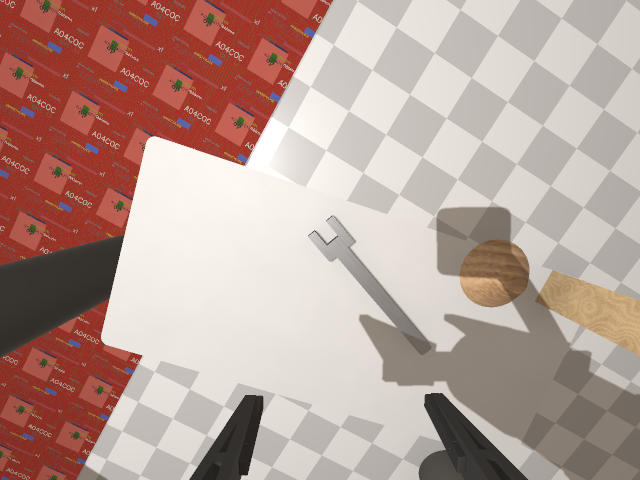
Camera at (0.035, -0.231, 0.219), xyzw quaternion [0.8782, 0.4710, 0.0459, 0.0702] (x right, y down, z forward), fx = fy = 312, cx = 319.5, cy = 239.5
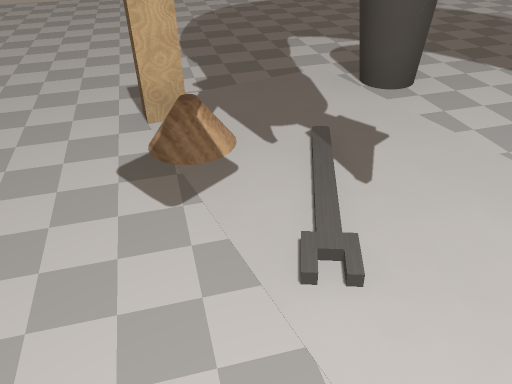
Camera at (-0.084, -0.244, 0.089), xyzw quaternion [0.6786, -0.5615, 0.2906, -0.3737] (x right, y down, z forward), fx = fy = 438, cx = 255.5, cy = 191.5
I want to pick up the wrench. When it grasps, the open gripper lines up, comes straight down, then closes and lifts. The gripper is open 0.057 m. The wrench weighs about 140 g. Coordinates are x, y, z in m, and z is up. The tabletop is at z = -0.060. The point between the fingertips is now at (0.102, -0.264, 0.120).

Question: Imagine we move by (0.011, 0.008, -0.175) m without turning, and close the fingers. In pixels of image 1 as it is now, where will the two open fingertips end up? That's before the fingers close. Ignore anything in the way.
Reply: (309, 276) and (371, 275)

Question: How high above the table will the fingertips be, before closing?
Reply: 0.005 m

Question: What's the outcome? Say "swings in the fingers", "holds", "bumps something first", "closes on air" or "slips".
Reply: bumps something first

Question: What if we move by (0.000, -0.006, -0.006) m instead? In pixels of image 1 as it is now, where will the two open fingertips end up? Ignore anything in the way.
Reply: (253, 398) and (405, 397)

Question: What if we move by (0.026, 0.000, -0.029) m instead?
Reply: (306, 400) and (430, 399)

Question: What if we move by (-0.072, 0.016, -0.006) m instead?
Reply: (181, 205) and (351, 205)

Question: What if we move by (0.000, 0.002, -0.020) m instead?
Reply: (274, 366) and (410, 365)

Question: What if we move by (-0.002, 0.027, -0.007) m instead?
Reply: (322, 347) and (476, 346)

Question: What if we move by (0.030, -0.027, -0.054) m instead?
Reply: (271, 399) and (375, 398)

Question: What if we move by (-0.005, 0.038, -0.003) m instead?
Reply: (346, 329) and (507, 328)
